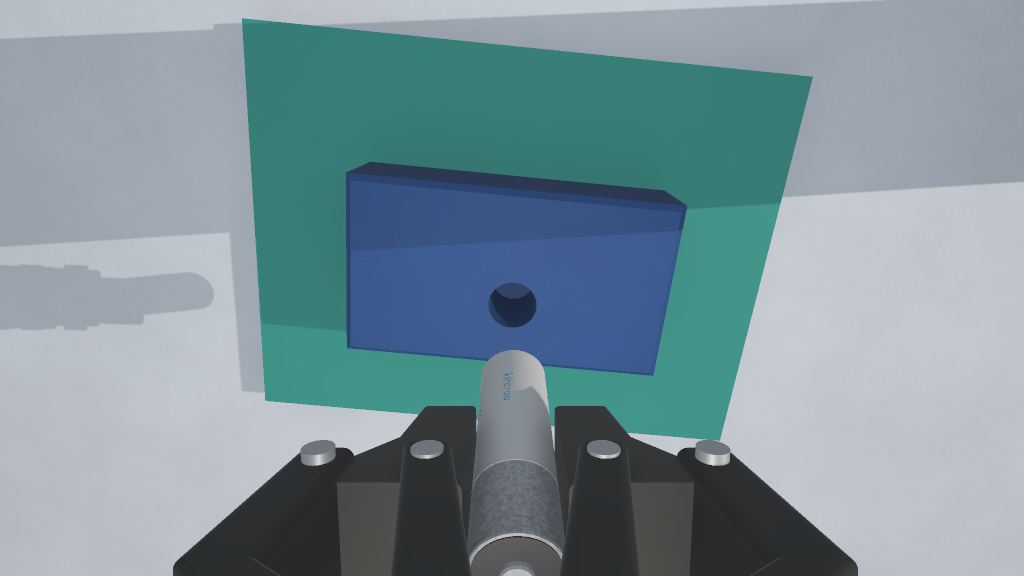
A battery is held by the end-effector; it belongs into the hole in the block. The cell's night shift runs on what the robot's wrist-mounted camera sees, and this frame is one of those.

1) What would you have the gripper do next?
Tilt the battery's tail end 2° closer to the camera, pivoting on its tip. Shift the battery 0.08 cm left. Then guide it straight in.
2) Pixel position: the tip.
(513, 377)
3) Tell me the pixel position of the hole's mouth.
(512, 305)
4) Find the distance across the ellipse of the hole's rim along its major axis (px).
48 px
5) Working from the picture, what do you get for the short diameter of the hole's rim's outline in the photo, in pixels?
45 px
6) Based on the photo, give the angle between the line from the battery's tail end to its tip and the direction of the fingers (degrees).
13°
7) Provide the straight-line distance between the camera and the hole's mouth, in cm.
16.2 cm
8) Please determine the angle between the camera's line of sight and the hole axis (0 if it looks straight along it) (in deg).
22°
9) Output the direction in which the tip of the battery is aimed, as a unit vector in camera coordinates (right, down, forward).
[-0.01, -0.36, 0.93]
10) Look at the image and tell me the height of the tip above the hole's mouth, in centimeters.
4.35 cm
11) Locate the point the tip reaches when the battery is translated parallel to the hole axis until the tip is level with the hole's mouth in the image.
(515, 305)
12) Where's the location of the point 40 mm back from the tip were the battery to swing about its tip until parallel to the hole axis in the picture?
(509, 507)
